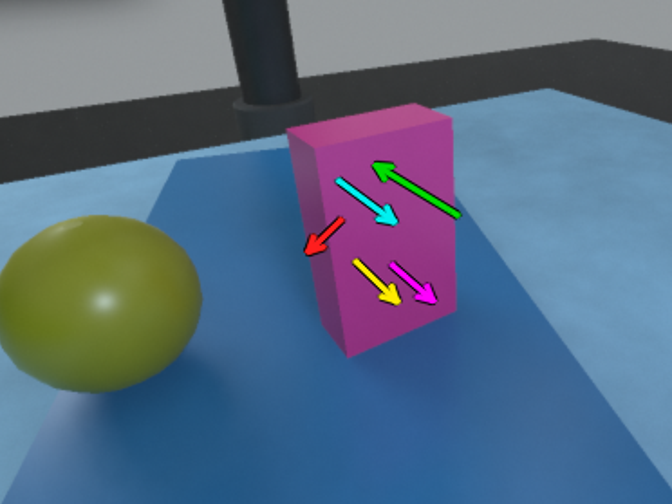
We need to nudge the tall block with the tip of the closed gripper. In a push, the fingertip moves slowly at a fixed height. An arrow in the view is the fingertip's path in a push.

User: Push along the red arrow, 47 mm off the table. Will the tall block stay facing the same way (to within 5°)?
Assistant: No.
